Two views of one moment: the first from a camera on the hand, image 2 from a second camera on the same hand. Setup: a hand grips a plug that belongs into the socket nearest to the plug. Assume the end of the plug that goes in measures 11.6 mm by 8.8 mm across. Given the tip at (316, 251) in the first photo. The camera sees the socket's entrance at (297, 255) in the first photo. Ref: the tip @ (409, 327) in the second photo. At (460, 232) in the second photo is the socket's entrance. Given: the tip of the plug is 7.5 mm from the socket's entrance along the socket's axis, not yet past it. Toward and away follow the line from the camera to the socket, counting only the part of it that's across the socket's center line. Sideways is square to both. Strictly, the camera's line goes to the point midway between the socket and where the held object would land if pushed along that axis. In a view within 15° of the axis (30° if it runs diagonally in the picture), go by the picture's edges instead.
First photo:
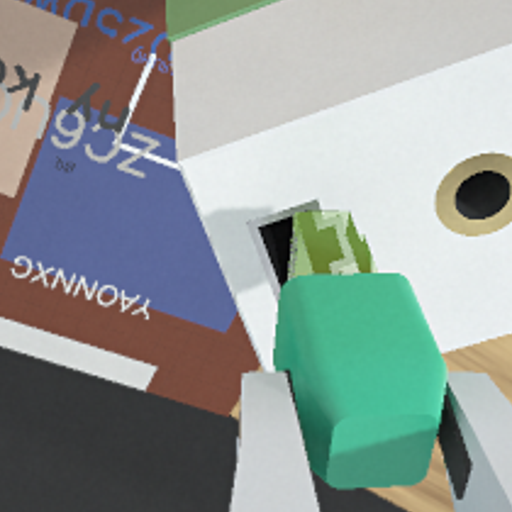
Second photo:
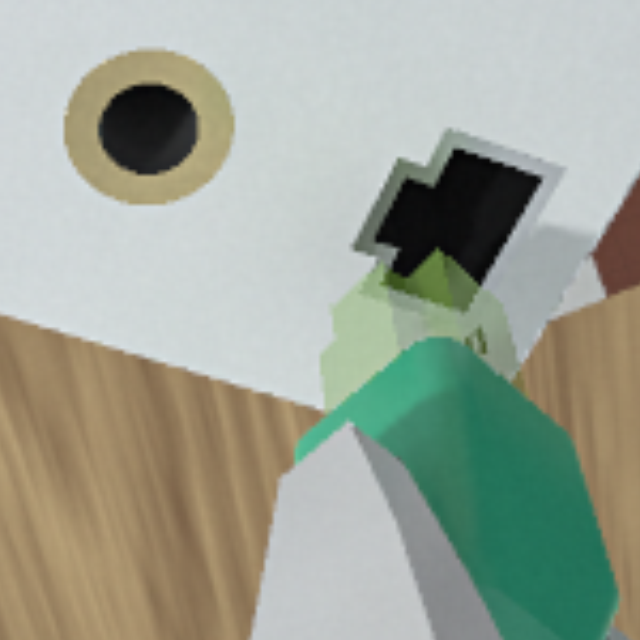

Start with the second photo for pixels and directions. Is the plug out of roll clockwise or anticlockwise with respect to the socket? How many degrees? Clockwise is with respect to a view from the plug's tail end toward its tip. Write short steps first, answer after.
Across its tip, its midline runs from (350, 378) to (471, 275)
Matched to the socket, that would run from (374, 391) to (446, 261)
So it's rolled about 22° clockwise
Final answer: clockwise, 22°

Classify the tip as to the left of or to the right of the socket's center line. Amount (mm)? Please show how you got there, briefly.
Tip at (409, 327), socket at (460, 232)
Gap along the axis ≈ 7.5 mm
Pushed straight in, it lands at (395, 272)
Its miss has a component of 73.1 px to the left
Scale that way ≈ 13.86 px/mm
Offset = 73.1 / 13.86 = 5.3 mm
Final answer: left, 5.3 mm

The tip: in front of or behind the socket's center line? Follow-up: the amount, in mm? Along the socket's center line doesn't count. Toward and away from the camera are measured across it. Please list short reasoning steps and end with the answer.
The second photo: tip at (409, 327), socket at (460, 232)
The first photo: tip at (316, 251), socket at (297, 255)
Let g be the gap along the axis, d the offset away from the second photo's camera, and s the offset to the right in the second photo
s ≈ -5.3 mm
In the second photo it looks 5.3 mm out along the axis: 0.53 g + 0.85 d + 0.03 s = 5.3
In the first photo it looks 0.0 mm out along the axis: 0.56 g - 0.57 d + 0.6 s = 0.0
Solving: g = 7.5 mm, d = 1.8 mm
Final answer: behind, 1.8 mm

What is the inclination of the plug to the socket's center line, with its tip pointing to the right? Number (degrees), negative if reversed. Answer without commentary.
2

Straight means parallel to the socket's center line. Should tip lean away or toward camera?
toward

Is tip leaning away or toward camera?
away
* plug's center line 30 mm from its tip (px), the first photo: (367, 409)
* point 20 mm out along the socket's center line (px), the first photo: (316, 347)
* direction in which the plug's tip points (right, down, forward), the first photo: [-0.05, -0.64, 0.77]
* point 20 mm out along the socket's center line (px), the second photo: (509, 389)
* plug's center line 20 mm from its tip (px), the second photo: (441, 496)
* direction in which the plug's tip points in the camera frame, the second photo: [0.04, -0.62, 0.78]
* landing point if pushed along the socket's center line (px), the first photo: (309, 219)

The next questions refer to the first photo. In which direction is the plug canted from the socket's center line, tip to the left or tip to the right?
left
